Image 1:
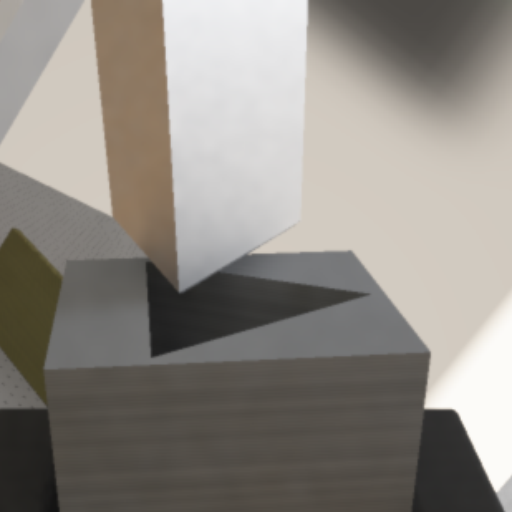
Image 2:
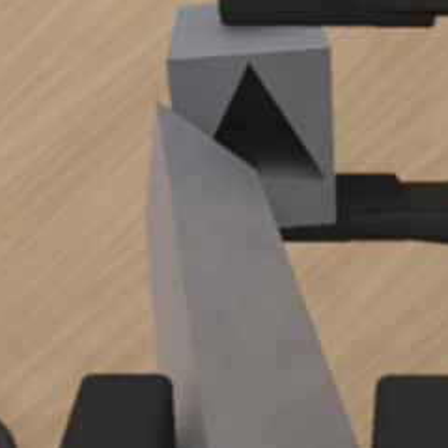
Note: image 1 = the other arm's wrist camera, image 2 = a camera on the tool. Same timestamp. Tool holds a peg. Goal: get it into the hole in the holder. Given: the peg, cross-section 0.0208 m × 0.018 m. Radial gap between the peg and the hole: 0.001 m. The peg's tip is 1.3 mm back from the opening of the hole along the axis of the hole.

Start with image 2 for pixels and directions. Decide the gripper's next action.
Swing the peg's rear end 6° left, pivoting on its leading end. Twist it 18° clockwise, as seen from its rear end. Move the peg 11.6 mm right and 2.8 mm closer to the camera. Then guide it straight in.
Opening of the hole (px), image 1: (223,299)
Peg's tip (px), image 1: (198,248)
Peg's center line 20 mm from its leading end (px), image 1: (189,43)
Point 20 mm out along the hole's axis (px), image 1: (223,68)
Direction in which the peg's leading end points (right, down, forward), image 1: [0.02, 0.83, 0.56]
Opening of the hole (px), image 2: (254,145)
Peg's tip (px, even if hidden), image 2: (185,161)
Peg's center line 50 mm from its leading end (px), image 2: (213,303)
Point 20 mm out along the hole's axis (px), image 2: (258,187)
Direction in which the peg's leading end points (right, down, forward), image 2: [-0.14, -0.52, 0.84]
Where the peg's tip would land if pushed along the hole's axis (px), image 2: (185,159)
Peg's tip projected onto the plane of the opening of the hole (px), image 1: (198,260)
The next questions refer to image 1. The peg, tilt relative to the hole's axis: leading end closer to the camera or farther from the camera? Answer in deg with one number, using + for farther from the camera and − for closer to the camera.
+6
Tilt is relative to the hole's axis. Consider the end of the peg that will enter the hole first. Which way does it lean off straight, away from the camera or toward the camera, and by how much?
Away from the camera, 6°
